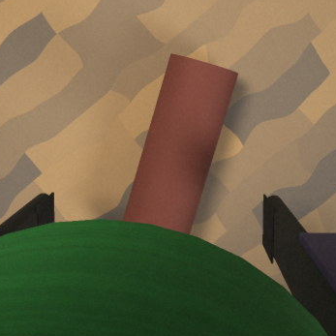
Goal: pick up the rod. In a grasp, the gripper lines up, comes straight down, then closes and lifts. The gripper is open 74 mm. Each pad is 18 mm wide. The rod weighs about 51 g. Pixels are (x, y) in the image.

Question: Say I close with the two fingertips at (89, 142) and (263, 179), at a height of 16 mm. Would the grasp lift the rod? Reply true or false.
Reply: true
